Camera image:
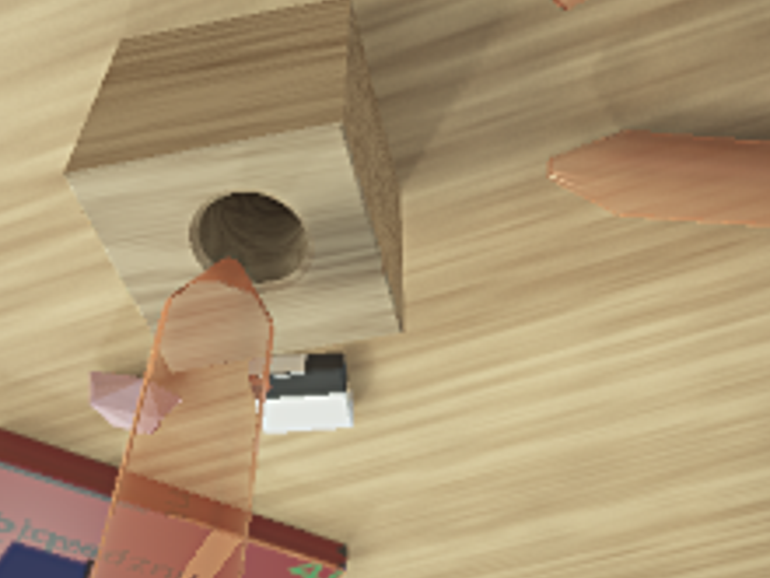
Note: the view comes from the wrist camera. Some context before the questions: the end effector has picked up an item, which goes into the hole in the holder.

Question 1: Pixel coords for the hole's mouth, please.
(252, 243)
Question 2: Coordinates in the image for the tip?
(229, 268)
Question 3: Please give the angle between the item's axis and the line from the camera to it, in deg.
36.4 degrees
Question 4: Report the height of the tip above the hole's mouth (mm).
3.3 mm
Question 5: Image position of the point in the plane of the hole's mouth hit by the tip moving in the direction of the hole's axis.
(232, 256)
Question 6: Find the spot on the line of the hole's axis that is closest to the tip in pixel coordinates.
(250, 256)
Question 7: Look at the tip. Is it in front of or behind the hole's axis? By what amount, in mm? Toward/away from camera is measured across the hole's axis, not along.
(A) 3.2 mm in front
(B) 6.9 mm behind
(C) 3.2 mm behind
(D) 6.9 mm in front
C
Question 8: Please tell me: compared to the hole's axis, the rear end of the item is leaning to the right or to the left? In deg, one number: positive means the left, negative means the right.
+0.5
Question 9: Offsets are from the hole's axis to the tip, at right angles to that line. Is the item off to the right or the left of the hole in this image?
The left
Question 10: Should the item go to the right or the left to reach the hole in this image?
The right
